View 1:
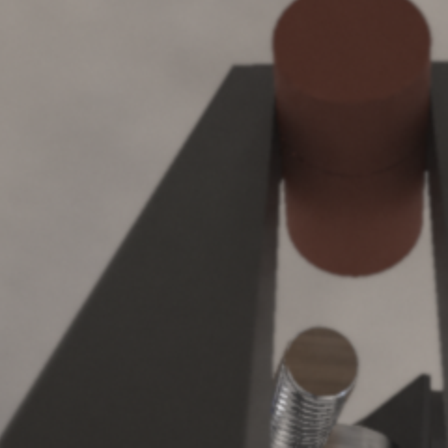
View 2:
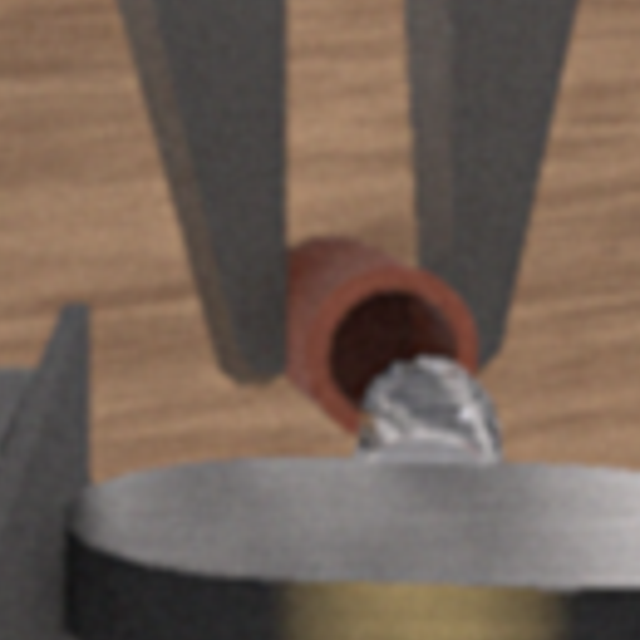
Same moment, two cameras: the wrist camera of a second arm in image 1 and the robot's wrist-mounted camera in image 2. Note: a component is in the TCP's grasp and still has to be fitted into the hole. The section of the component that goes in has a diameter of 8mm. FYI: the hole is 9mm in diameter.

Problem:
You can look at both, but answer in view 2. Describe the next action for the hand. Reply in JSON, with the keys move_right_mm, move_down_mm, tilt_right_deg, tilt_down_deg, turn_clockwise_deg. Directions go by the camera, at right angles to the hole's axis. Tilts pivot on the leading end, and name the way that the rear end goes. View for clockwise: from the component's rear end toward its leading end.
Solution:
{"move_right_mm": 3.5, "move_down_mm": -0.3, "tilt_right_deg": 13, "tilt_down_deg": -2, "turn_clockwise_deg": 0}
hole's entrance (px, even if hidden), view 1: (354, 218)
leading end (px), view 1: (322, 361)
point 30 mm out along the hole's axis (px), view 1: (357, 383)
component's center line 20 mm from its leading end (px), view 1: (286, 441)
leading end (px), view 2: (429, 427)
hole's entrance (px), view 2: (393, 355)
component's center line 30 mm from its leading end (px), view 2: (425, 566)
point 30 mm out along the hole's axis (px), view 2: (506, 431)
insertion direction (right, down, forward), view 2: [-0.23, -0.02, 0.97]
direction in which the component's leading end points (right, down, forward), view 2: [0.00, -0.05, 1.00]
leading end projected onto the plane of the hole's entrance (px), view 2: (343, 362)
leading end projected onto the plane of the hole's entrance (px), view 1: (315, 215)
